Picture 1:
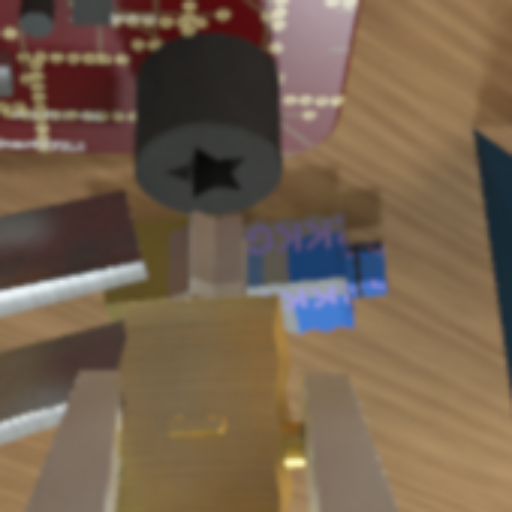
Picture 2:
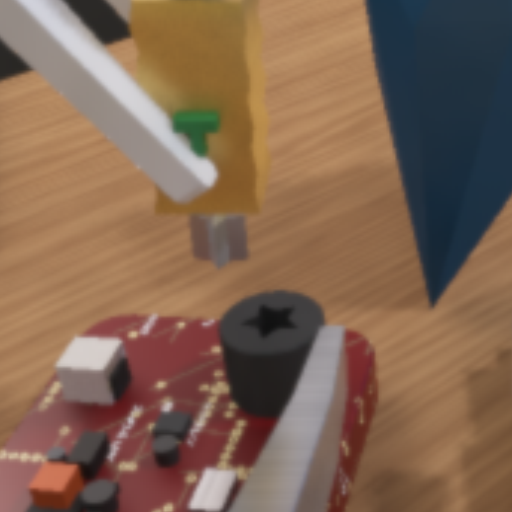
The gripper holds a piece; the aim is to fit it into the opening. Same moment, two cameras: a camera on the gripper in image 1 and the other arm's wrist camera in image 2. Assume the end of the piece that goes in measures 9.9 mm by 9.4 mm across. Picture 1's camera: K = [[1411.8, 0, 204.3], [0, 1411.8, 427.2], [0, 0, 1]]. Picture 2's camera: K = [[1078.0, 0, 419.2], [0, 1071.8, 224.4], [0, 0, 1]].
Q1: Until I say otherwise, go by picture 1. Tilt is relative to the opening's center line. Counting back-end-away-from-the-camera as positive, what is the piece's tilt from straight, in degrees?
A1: 4.0 degrees
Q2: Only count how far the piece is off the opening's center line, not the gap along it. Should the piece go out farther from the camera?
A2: Yes
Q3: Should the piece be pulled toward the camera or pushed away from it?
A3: pushed
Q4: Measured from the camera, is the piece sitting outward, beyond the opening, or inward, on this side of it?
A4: Inward
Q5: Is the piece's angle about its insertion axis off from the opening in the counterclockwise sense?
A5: Yes.
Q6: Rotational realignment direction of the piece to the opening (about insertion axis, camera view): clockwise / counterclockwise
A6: clockwise
